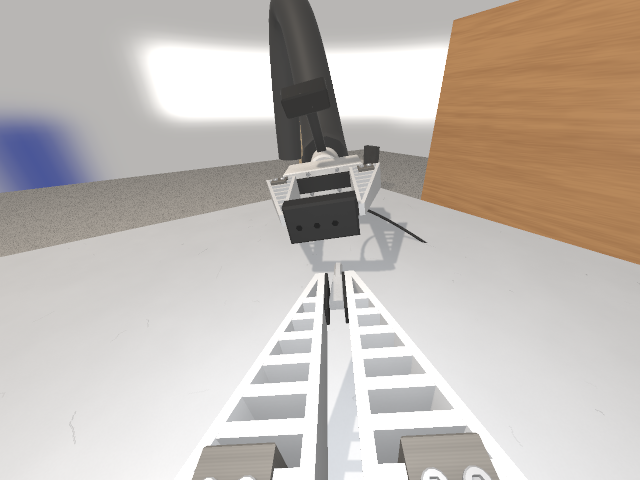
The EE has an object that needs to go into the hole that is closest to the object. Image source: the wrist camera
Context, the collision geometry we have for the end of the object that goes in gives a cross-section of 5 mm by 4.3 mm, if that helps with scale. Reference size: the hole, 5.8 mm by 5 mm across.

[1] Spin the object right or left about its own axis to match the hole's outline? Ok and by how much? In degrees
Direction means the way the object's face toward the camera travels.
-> Hard to tell from this view: probably between 29° left and 14° right. I'd look again from closer, or from another side.
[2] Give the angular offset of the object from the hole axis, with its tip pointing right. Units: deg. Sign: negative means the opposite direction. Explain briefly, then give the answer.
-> Tip at [338, 265]
30 mm back along its center line: [336, 303]
If it were straight, that would be at [340, 302]
The difference has a component of 4.0 px left
At about 2.07 px/mm, that's 4.0 / 2.07 = 1.9 mm
Its tail end leans asin(1.9 / 30) = 4° that way, so its tip points right
Final answer: 4
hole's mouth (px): [335, 223]
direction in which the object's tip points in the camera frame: [0.06, -0.51, 0.86]
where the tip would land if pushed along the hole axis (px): [336, 223]
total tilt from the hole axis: 4°
